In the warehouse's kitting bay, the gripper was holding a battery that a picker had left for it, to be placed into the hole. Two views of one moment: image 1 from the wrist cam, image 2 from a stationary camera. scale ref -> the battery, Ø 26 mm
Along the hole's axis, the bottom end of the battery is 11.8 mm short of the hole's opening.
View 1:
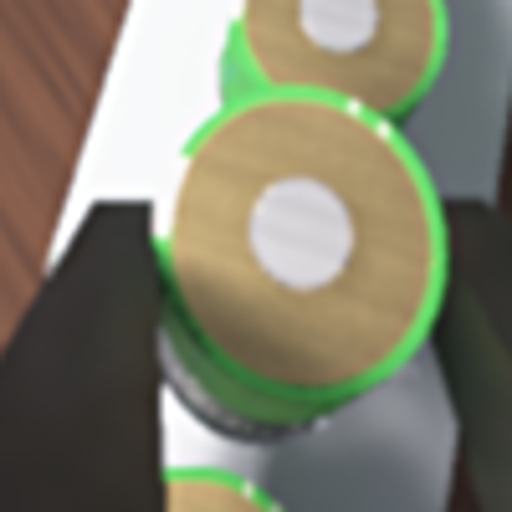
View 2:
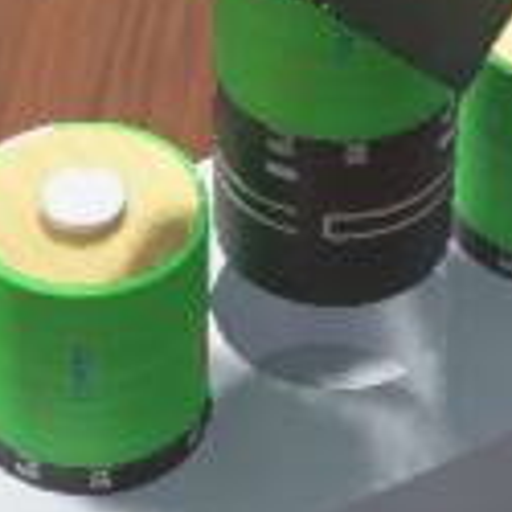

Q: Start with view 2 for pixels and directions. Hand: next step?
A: It's lined up and straight, so slide it straight in.
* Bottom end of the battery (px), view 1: (261, 308)
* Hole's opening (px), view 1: (255, 321)
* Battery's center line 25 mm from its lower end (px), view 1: (278, 276)
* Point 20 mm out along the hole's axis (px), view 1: (267, 299)
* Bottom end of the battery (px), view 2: (332, 225)
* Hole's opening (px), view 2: (330, 302)
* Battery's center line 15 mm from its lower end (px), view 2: (335, 123)
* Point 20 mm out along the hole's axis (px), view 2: (335, 171)
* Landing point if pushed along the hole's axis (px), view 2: (329, 301)
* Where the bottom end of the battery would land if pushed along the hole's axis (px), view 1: (254, 321)
